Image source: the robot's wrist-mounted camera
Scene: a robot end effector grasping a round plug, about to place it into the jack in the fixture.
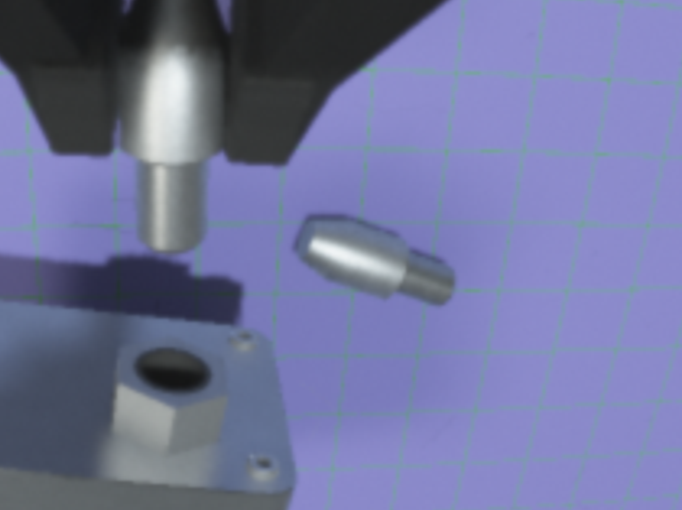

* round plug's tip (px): (171, 243)
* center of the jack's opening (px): (172, 370)
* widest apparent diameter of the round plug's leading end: 49 px
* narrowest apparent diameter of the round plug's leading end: 22 px
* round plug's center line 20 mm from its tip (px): (173, 96)
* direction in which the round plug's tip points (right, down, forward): [-0.02, 0.85, 0.52]
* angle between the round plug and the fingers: 46 degrees
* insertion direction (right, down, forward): [-0.15, 0.83, 0.53]
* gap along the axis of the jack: 26.5 mm
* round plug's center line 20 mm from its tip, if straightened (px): (195, 99)
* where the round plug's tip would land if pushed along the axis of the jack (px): (144, 404)
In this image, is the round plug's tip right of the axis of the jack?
no
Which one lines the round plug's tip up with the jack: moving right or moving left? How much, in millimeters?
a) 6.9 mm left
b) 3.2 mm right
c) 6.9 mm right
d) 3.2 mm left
b
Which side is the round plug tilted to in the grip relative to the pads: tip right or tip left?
right
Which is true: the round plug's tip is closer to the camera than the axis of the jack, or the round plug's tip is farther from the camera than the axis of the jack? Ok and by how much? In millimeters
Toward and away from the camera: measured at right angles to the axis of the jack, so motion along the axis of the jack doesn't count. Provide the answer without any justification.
9.5 mm closer
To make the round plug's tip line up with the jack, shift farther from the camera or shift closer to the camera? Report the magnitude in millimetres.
9.5 mm farther
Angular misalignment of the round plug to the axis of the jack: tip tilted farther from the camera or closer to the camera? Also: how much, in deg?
1 degree closer
